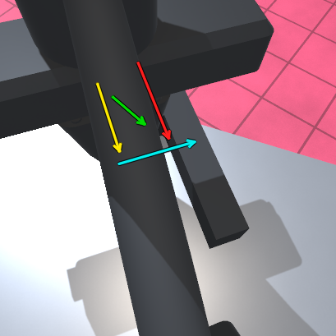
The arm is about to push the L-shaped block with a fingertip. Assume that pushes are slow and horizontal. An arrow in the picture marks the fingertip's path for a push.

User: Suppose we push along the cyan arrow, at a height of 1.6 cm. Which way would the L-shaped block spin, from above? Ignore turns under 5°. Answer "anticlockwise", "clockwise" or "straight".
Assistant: straight
